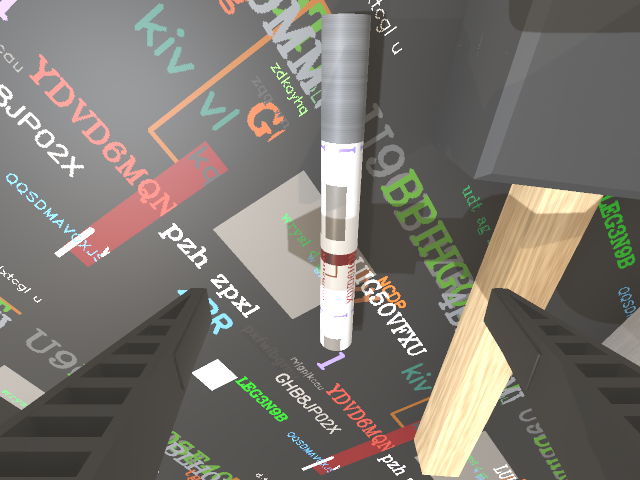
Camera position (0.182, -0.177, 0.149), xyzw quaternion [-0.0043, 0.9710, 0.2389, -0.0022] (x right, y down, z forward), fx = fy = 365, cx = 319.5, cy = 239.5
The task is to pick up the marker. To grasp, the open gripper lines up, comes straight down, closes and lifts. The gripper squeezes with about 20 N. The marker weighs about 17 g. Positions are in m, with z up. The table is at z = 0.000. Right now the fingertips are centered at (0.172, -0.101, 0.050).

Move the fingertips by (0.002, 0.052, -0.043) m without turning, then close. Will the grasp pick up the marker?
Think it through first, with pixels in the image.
Open fingertips: (242, 334) and (426, 334)
Their height above the table: 0.007 m
Way in: clear.
The fingers overlap it by 0.009 m from their tips.
Width at the pads: 0.015 m
Once gripped, the pads press on it head-on.
Weight: about 17 g
Center of mass: (340, 211), 0.067 m horizontally from the middle of where it's gripped
The pads can hold that.
Answer: Yes

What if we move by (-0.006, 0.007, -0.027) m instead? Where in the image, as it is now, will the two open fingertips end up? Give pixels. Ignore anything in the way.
(244, 278) and (471, 278)

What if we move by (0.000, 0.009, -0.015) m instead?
(223, 299) and (465, 299)

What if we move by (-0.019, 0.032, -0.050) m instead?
(283, 294) and (469, 295)
